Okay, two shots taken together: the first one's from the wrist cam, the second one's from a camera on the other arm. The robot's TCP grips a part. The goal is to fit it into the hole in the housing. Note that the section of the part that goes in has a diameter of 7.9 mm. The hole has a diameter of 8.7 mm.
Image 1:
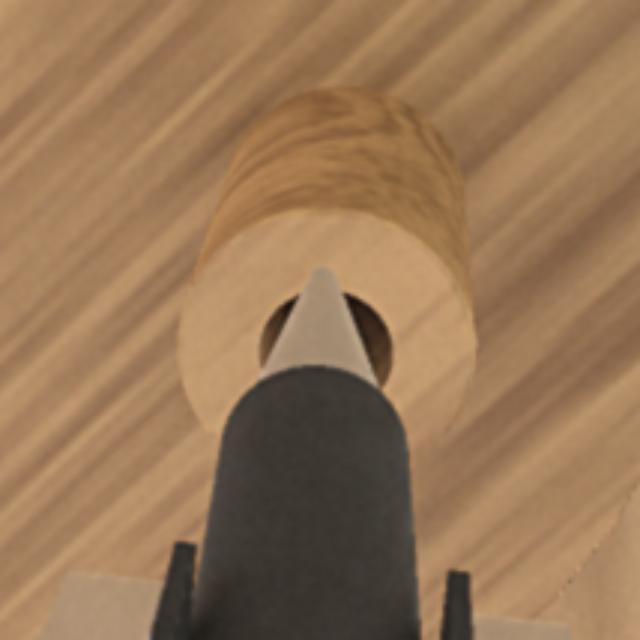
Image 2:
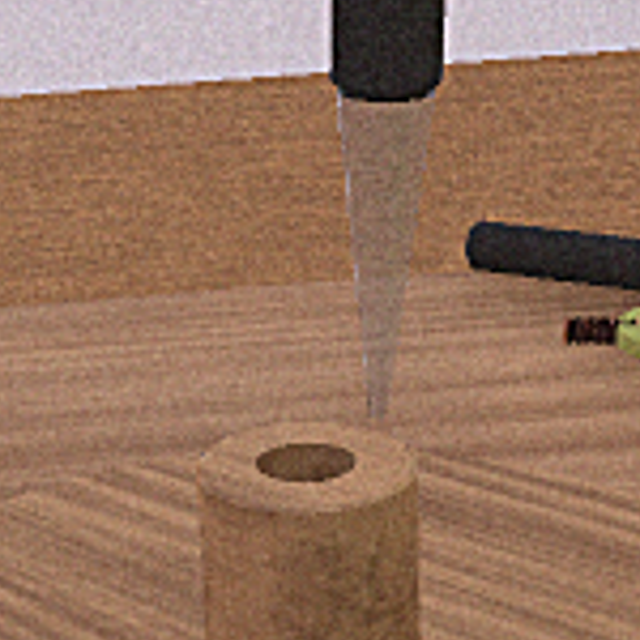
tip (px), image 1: (323, 279)
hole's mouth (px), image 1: (326, 353)
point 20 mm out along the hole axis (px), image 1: (310, 483)
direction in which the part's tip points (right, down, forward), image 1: [0.01, -0.22, 0.98]
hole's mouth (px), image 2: (305, 462)
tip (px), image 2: (378, 416)
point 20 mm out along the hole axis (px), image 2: (297, 241)
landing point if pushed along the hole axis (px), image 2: (379, 457)
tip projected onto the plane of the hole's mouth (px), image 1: (325, 259)
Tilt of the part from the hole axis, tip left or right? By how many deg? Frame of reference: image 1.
left, 1°
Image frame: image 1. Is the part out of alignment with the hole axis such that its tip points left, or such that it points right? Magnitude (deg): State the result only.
left, 1°
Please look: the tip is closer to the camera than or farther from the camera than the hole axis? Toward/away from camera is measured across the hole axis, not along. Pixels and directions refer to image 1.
closer
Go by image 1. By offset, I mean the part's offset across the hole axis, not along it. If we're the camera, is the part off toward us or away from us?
toward us
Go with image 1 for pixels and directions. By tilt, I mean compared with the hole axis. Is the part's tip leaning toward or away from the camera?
It's leaning away from the camera.
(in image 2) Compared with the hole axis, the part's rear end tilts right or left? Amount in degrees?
right, 2°
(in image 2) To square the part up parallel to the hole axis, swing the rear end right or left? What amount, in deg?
left, 2°
